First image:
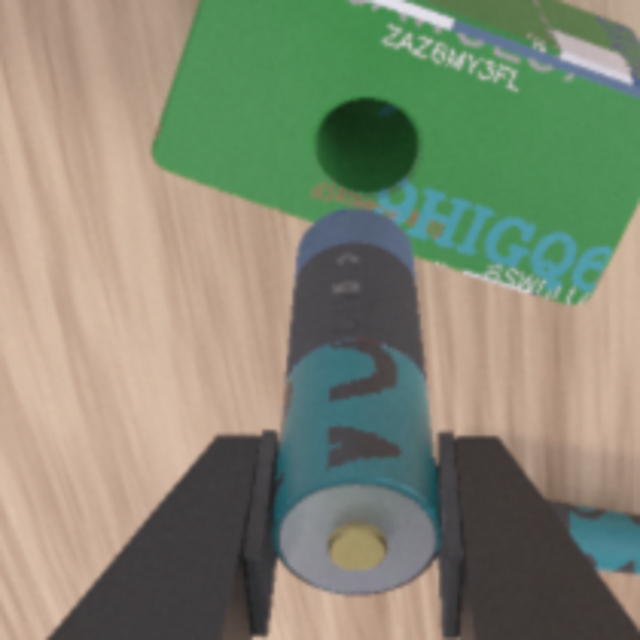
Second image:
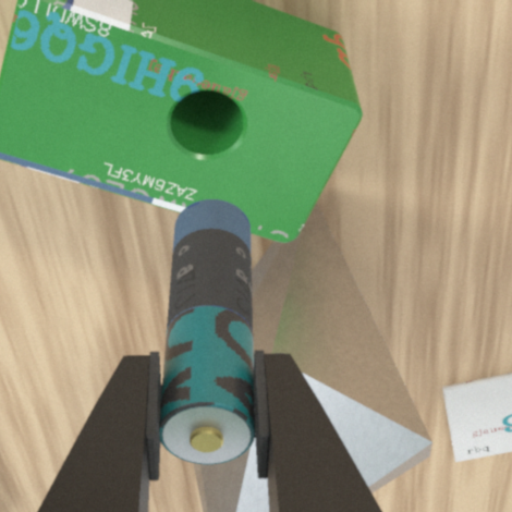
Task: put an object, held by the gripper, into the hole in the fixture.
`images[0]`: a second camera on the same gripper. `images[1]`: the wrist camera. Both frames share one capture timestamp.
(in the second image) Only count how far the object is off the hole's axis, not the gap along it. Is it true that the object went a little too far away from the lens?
Yes

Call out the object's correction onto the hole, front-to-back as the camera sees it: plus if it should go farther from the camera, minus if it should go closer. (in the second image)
-0.8 mm

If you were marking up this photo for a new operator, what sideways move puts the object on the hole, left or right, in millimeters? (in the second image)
Left, 0.7 mm

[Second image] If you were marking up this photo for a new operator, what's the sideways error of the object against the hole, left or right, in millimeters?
Right, 0.7 mm

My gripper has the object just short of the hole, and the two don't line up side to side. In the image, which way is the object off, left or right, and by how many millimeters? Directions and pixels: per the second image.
Right, 0.7 mm

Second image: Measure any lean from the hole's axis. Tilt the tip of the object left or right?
Left
